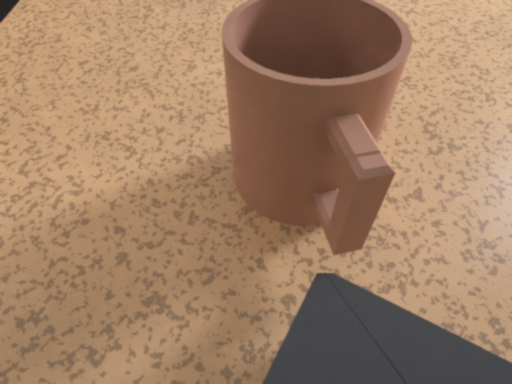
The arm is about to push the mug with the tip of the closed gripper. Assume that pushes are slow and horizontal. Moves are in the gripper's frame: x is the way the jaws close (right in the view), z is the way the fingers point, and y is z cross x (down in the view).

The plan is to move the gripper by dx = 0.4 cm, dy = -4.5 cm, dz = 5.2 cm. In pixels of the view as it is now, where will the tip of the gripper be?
[314, 161]

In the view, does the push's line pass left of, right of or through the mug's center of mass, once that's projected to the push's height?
Right of it

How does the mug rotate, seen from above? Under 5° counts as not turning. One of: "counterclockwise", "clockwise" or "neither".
counterclockwise
